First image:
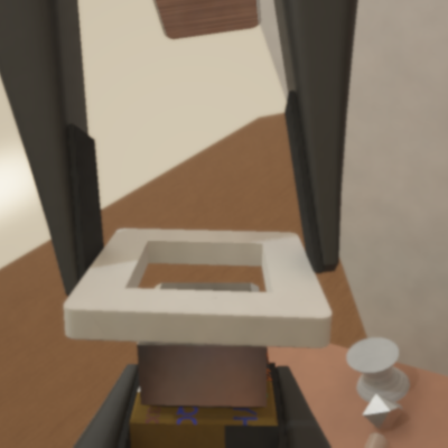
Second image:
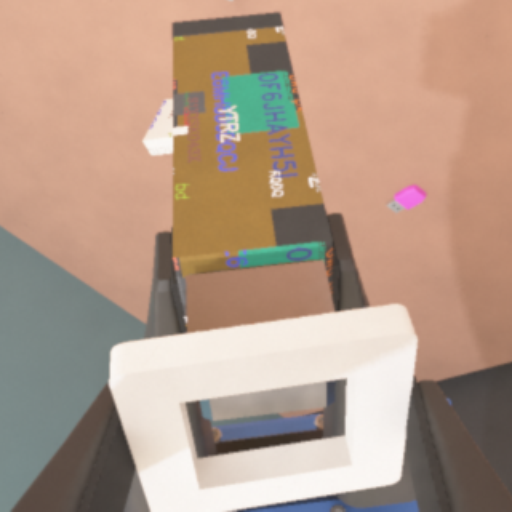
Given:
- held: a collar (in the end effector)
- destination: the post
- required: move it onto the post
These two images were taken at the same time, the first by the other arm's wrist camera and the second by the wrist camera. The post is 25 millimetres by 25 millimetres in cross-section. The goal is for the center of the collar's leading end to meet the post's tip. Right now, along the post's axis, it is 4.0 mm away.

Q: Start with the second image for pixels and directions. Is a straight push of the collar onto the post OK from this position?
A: No. Tilt the collar's tail end 2.2 degrees further from the camera, pivoting on its leading end. Then guide it straight on.
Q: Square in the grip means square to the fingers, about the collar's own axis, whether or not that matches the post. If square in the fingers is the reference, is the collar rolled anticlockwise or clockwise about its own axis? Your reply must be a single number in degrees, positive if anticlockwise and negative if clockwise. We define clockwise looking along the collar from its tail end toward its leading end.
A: 0.3
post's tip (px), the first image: (203, 304)
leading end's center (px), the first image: (201, 288)
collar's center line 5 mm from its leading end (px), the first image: (201, 266)
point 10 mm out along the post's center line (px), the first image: (202, 261)
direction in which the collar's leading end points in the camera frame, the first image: [0.00, 0.98, 0.20]
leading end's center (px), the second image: (268, 405)
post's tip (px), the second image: (267, 383)
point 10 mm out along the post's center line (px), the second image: (273, 438)
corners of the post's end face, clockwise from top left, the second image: (200, 356), (327, 341), (326, 407), (213, 420)
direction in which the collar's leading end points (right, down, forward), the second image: [-0.13, -0.60, 0.79]
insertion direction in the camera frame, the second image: [-0.10, -0.63, 0.77]
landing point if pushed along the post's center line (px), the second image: (265, 384)
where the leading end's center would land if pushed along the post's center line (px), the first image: (202, 305)
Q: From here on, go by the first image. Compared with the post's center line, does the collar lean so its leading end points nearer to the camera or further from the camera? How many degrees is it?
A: 2.1 degrees nearer
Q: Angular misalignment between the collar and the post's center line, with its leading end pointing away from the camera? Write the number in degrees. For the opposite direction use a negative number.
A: -2.1
